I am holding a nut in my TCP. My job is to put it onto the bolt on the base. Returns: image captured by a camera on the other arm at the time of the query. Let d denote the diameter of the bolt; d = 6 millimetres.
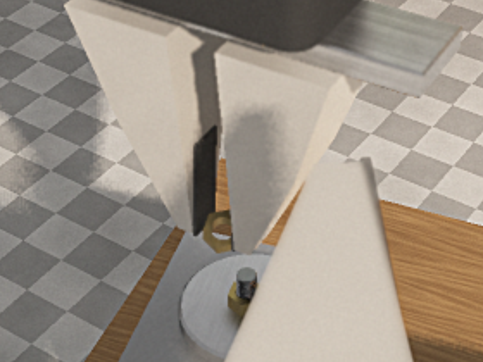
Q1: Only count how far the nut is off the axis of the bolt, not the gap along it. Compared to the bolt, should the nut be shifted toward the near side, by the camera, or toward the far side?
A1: Toward the far side, 9.1 mm.
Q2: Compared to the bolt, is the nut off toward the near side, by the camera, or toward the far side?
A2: Toward the near side, 9.1 mm.
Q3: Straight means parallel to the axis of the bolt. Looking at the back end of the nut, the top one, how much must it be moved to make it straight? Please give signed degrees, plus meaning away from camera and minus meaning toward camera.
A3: +29°
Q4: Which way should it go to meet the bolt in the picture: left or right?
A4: Right
